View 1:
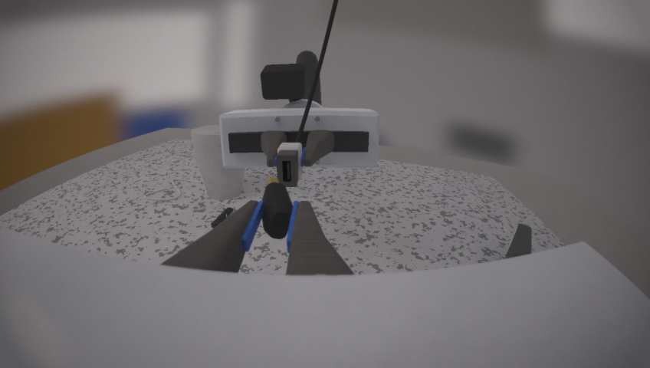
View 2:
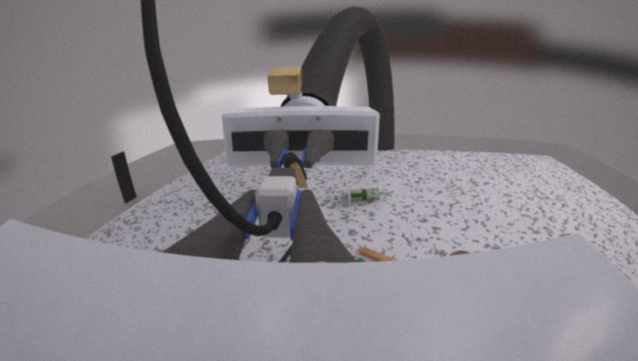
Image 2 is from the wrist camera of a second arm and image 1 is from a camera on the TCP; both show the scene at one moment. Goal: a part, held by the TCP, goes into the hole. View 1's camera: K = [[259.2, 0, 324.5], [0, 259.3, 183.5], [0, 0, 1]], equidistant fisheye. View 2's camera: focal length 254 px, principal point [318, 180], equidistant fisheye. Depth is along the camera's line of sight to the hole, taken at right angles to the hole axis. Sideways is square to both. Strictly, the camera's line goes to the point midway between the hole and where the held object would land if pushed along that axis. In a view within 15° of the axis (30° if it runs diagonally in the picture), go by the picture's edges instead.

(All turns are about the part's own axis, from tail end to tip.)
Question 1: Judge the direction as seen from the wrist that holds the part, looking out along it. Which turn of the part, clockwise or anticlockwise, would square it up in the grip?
anticlockwise

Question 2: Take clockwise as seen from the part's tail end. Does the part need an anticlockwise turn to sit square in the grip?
yes
